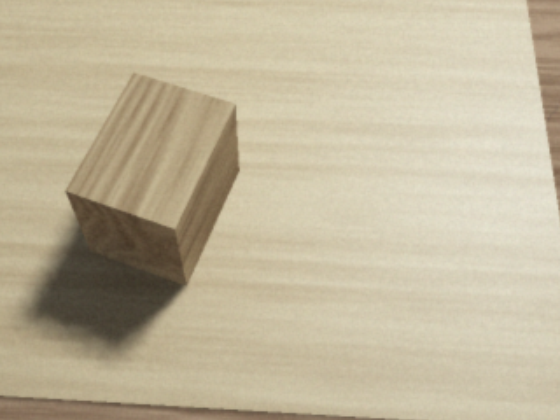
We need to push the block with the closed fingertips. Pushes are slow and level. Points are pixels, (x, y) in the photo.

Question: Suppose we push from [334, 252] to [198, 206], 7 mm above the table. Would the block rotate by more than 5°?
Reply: No.
